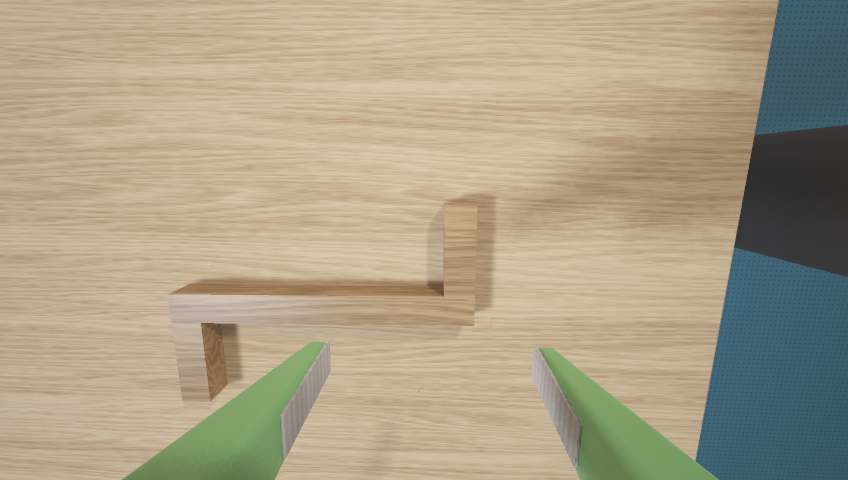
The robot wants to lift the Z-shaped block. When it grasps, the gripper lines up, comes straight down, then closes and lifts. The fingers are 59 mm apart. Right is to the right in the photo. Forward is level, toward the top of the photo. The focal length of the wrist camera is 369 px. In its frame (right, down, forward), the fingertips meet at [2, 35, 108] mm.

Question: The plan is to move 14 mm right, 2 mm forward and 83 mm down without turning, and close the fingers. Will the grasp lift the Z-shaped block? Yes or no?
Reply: No

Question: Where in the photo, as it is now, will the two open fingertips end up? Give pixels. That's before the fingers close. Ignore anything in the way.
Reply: [402, 271] and [518, 273]
